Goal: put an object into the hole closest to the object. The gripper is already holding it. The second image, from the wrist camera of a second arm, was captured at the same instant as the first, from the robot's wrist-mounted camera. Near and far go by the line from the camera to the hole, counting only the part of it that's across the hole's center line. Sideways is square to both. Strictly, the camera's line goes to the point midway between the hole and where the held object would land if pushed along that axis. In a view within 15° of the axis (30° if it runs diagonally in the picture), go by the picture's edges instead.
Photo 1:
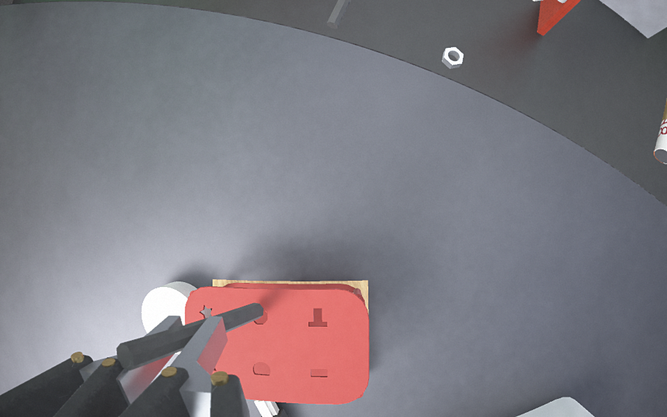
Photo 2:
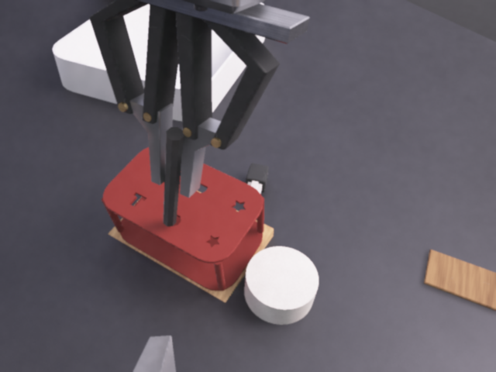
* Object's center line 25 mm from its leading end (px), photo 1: (229, 320)
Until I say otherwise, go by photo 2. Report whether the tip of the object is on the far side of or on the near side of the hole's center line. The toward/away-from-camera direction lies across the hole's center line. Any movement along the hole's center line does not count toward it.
Near side
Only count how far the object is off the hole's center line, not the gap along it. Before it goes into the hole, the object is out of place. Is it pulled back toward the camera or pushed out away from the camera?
Pulled back
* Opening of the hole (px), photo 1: (259, 316)
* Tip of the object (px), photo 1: (256, 310)
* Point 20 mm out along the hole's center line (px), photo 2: (168, 202)
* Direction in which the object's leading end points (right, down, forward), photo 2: [-0.18, 0.54, 0.82]
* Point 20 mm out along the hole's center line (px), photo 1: (247, 322)
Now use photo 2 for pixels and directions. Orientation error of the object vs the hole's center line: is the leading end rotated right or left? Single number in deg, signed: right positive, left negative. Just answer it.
-10
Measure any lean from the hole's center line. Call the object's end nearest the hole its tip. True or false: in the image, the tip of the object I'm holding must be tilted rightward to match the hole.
True
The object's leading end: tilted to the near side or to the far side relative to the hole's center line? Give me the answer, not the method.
Far side
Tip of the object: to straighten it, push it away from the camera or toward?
Toward
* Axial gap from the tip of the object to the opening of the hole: 4 mm
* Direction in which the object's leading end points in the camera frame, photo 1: [0.25, 0.10, 0.96]
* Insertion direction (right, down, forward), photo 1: [0.06, 0.17, 0.98]
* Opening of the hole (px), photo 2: (173, 220)
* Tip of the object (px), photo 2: (169, 220)
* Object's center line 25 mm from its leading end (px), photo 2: (170, 200)
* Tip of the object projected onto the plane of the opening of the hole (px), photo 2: (170, 224)
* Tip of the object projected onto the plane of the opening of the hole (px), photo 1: (258, 309)
